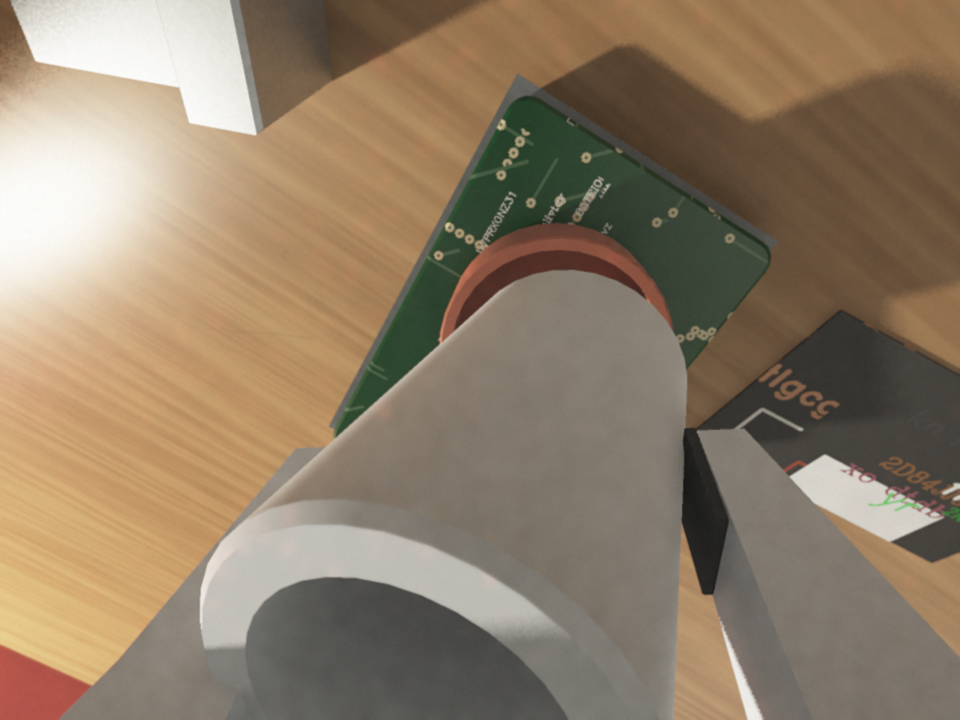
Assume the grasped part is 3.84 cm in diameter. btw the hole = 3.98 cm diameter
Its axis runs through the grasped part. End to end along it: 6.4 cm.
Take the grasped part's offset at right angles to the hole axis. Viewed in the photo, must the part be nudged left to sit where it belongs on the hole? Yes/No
Yes
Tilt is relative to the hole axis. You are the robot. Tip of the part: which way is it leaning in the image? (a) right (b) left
a
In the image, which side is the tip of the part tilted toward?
Right
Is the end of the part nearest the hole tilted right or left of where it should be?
right
